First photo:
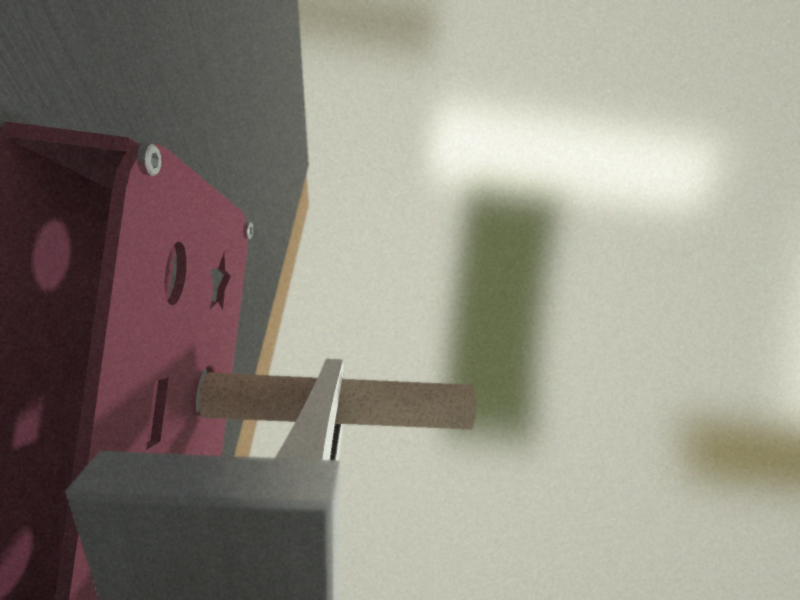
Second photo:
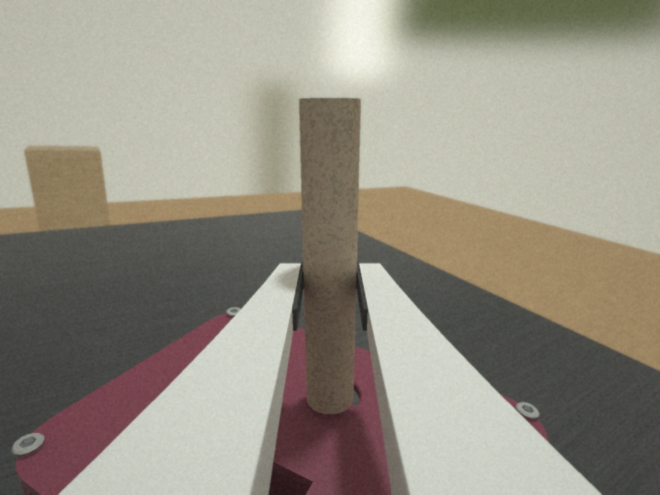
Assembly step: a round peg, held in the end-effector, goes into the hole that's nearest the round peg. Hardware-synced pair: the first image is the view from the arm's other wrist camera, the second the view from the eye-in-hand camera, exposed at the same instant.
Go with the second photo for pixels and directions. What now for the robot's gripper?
Tilt the round peg's back end 4° right, pivoting on its tip. Move the round peg 1.5 mm right and 4.7 mm farther from the camera. Then slide it straight in.
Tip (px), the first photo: (207, 395)
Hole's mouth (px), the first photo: (206, 390)
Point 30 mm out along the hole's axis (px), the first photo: (299, 399)
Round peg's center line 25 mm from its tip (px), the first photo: (287, 398)
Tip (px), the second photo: (329, 396)
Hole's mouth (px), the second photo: (335, 392)
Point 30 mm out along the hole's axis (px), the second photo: (342, 307)
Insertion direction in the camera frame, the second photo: [-0.07, 0.94, 0.33]
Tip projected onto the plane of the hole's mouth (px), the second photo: (329, 402)
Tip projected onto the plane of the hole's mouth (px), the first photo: (200, 394)

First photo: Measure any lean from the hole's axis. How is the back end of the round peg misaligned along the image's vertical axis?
Tilted up

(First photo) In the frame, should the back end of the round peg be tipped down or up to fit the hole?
down
